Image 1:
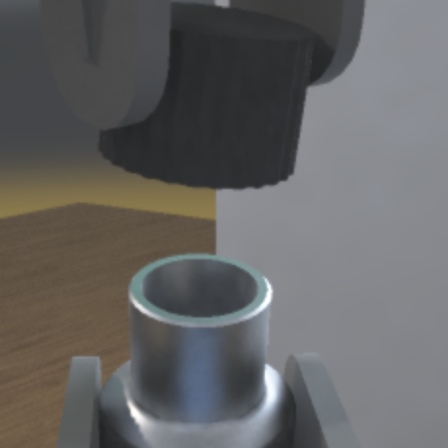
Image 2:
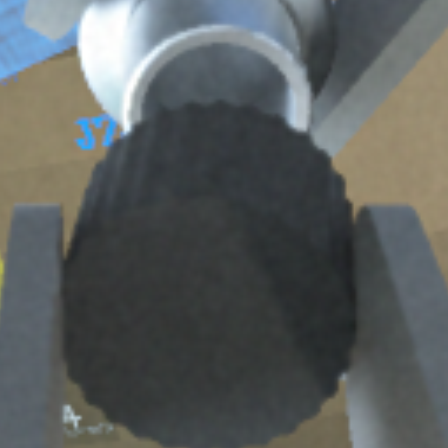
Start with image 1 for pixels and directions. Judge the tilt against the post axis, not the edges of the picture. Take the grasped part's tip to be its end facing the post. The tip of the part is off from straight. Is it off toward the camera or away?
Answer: toward
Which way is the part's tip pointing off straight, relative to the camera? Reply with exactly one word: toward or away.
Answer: toward
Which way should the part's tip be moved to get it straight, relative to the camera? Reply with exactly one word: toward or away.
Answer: away
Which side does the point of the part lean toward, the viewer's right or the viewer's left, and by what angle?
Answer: The viewer's left, 6°
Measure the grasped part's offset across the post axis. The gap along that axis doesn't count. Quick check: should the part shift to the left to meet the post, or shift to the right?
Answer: It should shift to the right.
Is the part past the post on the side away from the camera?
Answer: Yes
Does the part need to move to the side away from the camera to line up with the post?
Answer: No
